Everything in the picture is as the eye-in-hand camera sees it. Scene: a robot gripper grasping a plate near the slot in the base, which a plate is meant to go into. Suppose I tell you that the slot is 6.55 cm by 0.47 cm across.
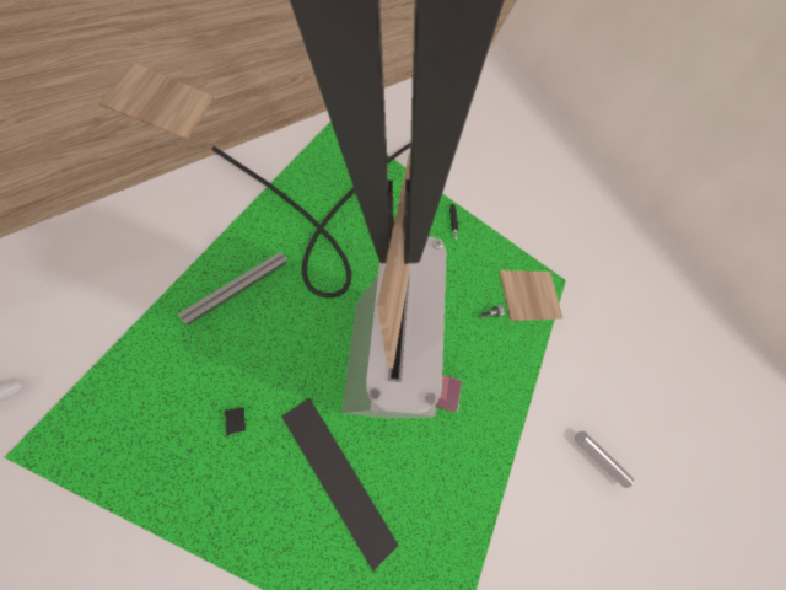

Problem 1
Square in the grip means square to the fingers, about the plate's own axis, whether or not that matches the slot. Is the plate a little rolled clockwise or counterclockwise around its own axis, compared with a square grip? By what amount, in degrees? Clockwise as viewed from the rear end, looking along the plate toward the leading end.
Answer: clockwise, 10°
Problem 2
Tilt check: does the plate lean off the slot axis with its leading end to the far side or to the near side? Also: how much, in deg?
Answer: near side, 3°
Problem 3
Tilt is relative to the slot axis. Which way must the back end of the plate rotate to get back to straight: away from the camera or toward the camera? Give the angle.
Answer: Toward the camera, 3°
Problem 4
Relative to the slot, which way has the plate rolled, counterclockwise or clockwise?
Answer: clockwise
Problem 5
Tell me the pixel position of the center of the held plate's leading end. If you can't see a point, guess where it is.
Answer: (399, 311)
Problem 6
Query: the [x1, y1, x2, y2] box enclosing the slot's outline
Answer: [390, 270, 407, 379]
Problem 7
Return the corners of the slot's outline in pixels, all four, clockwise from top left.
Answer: (399, 270), (407, 270), (398, 379), (390, 378)
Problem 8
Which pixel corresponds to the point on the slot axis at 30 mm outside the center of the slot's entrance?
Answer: (398, 302)
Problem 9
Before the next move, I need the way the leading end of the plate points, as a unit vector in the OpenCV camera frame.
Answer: [0.02, 0.42, 0.91]
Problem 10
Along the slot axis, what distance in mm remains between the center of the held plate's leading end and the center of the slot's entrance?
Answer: 8.7 mm
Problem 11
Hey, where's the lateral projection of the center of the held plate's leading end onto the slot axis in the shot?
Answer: (399, 316)
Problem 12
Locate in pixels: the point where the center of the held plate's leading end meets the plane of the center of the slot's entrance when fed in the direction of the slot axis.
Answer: (400, 316)
